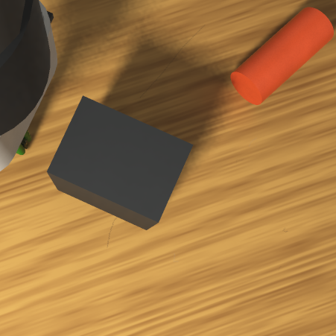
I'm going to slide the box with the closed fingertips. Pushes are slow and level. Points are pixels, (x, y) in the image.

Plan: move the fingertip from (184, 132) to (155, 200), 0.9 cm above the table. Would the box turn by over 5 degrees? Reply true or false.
true
